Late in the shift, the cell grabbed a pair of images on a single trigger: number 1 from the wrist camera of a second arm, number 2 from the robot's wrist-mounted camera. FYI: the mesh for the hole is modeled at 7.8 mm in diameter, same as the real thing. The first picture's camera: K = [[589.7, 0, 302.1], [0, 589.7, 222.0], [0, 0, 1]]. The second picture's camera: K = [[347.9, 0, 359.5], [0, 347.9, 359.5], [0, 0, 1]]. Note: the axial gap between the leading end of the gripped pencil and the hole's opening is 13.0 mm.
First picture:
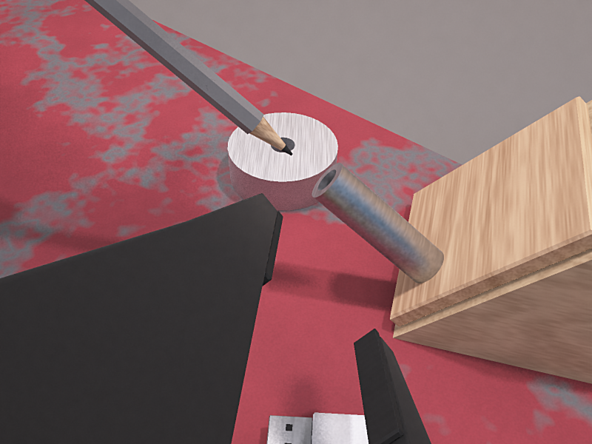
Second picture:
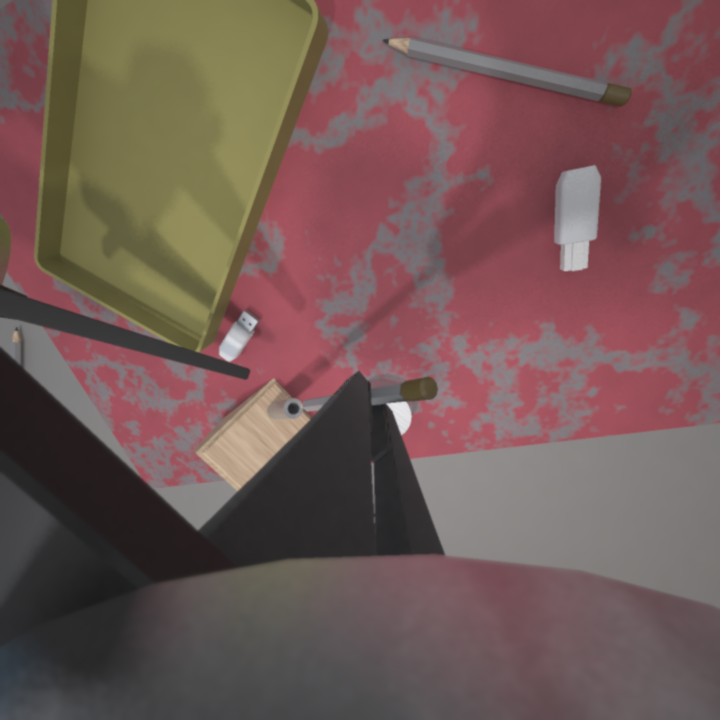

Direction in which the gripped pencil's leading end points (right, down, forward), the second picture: [-0.48, 0.16, 0.86]

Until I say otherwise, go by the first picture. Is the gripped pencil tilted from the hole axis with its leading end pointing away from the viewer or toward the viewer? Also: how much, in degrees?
Toward, 1.1°

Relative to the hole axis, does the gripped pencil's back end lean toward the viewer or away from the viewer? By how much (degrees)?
Away, 1.1°
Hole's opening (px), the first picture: (326, 180)
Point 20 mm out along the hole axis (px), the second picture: (303, 407)
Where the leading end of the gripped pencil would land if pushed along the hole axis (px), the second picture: (293, 407)
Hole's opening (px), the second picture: (293, 408)
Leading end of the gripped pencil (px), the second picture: (300, 406)
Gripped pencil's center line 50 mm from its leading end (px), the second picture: (334, 401)
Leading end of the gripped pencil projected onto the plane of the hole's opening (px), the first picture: (324, 182)
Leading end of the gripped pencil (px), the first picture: (292, 154)

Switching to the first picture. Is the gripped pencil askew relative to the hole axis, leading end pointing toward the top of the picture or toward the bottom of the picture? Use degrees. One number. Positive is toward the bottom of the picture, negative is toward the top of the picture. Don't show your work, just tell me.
-0.6
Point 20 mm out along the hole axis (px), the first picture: (275, 136)

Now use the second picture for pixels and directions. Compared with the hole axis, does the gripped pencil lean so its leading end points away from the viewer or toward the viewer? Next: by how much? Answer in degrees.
Toward, 1.1°
